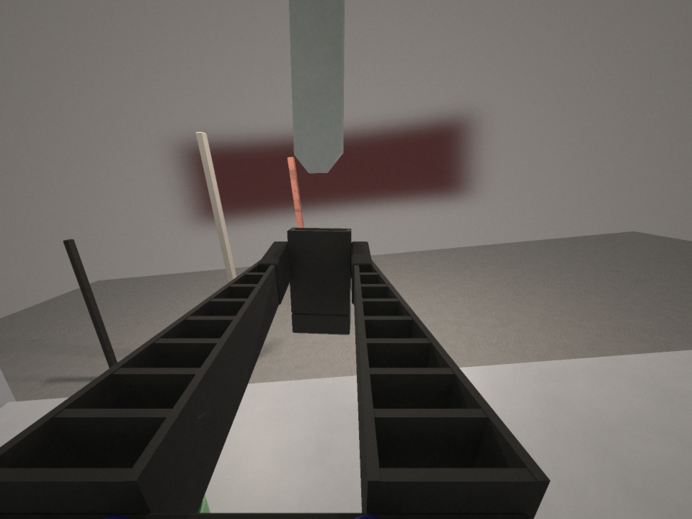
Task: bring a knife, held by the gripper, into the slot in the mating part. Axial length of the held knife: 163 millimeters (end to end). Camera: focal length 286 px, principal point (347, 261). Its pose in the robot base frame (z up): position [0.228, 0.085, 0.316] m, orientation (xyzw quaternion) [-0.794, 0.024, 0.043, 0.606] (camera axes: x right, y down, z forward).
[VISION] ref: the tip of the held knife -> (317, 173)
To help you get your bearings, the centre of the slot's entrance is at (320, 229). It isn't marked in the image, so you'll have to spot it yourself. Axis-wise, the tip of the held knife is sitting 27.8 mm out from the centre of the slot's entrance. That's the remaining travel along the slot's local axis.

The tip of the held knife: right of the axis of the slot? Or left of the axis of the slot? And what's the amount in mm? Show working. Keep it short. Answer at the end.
Tip at (317, 173), slot at (320, 229)
Gap along the axis ≈ 27.8 mm
Pushed straight in, it lands at (319, 235)
Its miss has a component of 0.9 px left
Scale that way ≈ 2.03 px/mm
Offset = 0.9 / 2.03 = 0.4 mm
Answer: Left, 0.4 mm
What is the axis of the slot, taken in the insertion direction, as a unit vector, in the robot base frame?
[-0.10, 0.02, -0.99]
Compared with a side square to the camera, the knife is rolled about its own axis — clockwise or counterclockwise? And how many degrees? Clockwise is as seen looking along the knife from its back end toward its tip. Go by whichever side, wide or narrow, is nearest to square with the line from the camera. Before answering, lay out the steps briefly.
Across its tip, its midline runs from (309, 173) to (326, 173)
Square to the camera, that would run from (307, 172) to (328, 173)
So it's rolled about 35° clockwise
Answer: Clockwise, 35°
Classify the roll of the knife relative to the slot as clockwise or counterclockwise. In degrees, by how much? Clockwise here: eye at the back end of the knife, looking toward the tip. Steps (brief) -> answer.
Across its tip, its midline runs from (309, 173) to (326, 173)
Matched to the slot, that would run from (307, 172) to (328, 173)
So it's rolled about 26° clockwise
Answer: Clockwise, 26°
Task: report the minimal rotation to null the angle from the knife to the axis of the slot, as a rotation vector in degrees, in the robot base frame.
[1, 0, 0]
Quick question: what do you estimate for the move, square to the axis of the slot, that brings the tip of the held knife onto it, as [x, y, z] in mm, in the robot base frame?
[-1.2, 15.1, 0.4]
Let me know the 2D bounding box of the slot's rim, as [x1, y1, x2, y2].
[294, 228, 345, 230]
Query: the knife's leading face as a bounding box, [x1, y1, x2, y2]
[308, 172, 327, 173]
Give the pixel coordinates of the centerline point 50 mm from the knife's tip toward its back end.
(316, 41)
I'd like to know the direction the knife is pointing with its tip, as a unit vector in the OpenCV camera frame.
[-0.01, 0.97, 0.26]
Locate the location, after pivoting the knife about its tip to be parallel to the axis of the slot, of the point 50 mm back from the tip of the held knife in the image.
(315, 39)
